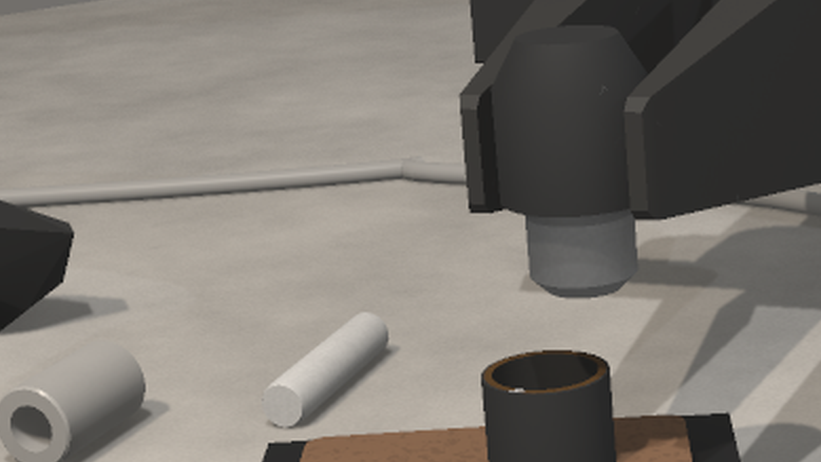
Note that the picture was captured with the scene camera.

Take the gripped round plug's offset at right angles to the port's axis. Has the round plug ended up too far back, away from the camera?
No

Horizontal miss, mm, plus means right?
7 mm

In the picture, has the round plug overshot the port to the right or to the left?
It has overshot to the right.

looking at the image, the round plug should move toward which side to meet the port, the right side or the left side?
the left side
